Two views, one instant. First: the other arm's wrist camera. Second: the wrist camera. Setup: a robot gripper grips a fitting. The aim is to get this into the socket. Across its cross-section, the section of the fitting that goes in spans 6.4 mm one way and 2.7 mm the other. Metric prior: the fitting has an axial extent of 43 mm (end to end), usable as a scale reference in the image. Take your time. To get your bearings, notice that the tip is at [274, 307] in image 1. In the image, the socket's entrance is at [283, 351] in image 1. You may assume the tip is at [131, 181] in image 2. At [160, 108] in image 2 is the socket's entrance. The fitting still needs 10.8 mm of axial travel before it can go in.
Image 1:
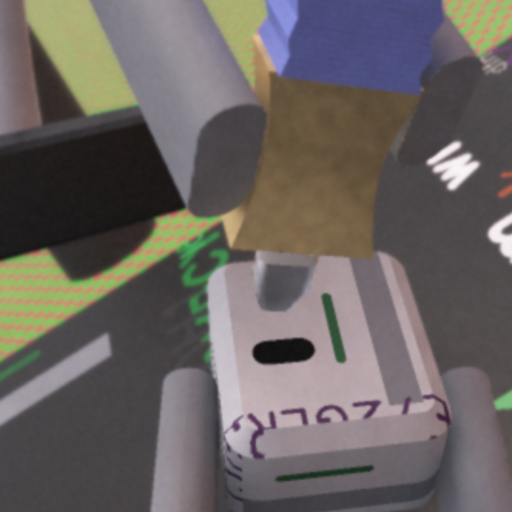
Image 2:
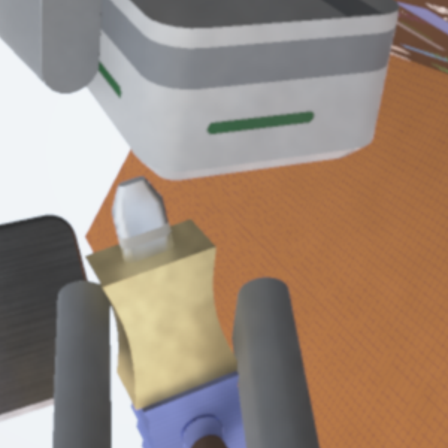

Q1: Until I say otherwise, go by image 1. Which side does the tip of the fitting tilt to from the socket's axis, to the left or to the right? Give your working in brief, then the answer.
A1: Tip at [274, 307]
30 mm back along its center line: [343, 34]
If it were straight, that would be at [279, 60]
The difference has a component of 65.9 px to the right
At about 11.67 px/mm, that's 65.9 / 11.67 = 5.6 mm
Its rear end leans asin(5.6 / 30) = 11° that way, so its tip points to the left
So: left

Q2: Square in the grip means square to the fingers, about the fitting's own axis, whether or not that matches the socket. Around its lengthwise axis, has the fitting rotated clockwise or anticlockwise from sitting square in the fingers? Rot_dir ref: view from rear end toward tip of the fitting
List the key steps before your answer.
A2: Across its tip, its midline runs from [259, 306] to [289, 308]
Square in the fingers, that would run from [260, 309] to [287, 305]
So it's rolled about 15° clockwise
So: clockwise

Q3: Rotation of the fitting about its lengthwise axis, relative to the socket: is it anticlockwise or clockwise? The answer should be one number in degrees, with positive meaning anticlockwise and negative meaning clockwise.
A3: 2

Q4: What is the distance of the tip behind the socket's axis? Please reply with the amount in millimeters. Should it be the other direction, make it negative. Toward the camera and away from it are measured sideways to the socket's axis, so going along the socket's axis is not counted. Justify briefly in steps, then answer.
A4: Image 1: tip at [274, 307], socket at [283, 351]
Image 2: tip at [131, 181], socket at [160, 108]
Let g be the gap along the axis, d the offset away from image 1's camera, and s the offset to the right in image 1
s ≈ -1.1 mm
In image 1 it looks 4.5 mm out along the axis: 0.64 g + 0.77 d + 0.01 s = 4.5
In image 2 it looks 8.8 mm out along the axis: 0.9 g + 0.37 d - 0.23 s = 8.8
Solving: g = 10.8 mm, d = -3.1 mm
So: -3.1

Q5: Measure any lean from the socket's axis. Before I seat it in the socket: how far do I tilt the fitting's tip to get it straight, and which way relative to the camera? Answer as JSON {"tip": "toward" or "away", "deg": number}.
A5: {"tip": "away", "deg": 13}

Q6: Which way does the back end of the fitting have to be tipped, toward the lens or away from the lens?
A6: Toward the lens

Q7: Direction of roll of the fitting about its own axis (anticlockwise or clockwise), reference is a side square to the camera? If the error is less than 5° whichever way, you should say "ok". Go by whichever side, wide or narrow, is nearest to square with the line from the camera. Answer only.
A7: anticlockwise
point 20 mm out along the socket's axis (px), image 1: [287, 221]
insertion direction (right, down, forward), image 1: [-0.03, 0.74, 0.67]
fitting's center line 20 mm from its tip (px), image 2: [166, 323]
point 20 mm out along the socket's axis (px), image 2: [148, 258]
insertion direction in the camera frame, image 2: [0.07, -0.88, -0.48]
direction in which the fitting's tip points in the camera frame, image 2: [-0.20, -0.90, -0.38]
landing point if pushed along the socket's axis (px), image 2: [136, 98]
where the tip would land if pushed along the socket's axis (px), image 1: [272, 372]

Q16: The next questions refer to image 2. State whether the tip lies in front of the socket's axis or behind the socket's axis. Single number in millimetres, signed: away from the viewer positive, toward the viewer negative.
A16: 2.1
